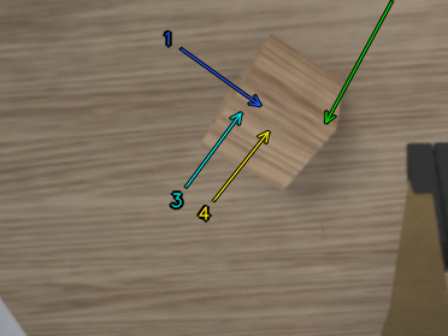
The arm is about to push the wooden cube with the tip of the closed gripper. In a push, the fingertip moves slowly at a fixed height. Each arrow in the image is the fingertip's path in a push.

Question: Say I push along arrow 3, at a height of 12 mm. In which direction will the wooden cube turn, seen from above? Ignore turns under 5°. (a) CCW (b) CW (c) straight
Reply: b
